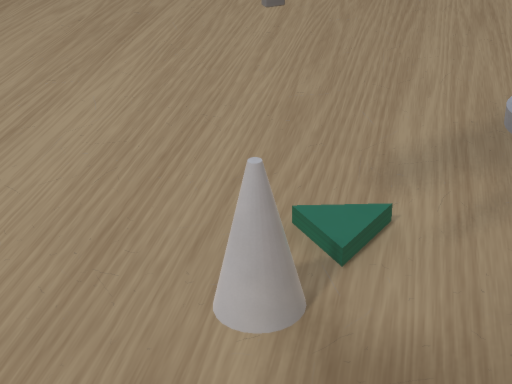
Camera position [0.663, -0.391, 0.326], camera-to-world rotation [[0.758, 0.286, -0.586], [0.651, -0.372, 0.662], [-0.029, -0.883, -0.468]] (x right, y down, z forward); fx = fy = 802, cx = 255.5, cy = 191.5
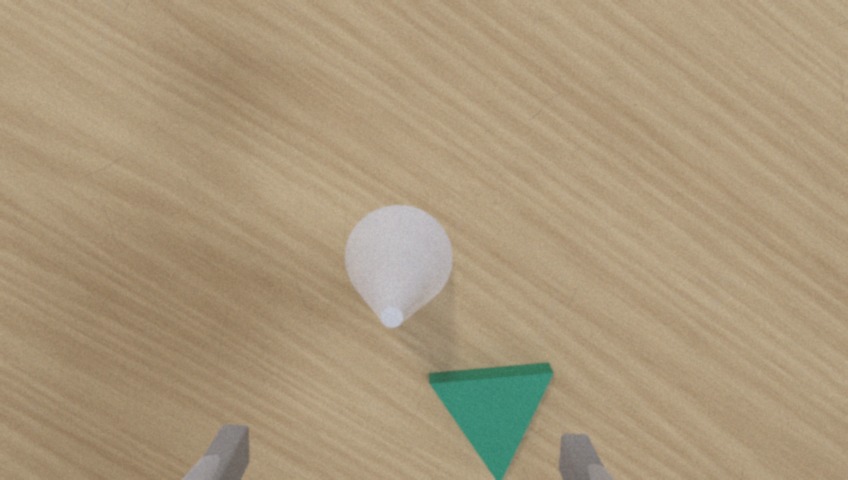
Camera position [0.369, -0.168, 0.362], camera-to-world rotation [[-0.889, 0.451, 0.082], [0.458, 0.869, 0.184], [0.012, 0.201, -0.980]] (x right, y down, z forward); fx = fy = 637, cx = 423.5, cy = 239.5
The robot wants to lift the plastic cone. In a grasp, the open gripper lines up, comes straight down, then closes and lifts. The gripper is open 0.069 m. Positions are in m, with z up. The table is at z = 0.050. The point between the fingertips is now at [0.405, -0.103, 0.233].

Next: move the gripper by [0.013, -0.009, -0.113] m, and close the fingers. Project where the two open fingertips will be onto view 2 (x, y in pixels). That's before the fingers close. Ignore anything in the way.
[282, 290] and [457, 296]

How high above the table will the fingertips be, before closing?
0.069 m

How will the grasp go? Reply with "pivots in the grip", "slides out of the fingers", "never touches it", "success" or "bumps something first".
success
